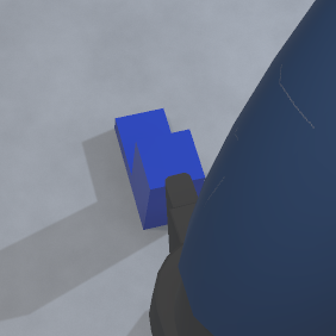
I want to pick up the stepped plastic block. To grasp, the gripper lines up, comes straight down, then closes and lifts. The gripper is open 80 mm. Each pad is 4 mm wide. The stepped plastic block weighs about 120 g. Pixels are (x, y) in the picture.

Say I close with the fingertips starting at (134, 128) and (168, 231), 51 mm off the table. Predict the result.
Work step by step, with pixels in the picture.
Way in: clear.
The fingers overlap it by 24 mm from their tips.
Width at the pads: 36 mm
Once gripped, the pads press on it head-on.
Weight: about 120 g
Center of mass: (161, 173), 16 mm horizontally from the middle of where it's gripped
The pads can hold that.
Answer: It's held firmly, and lifts cleanly.
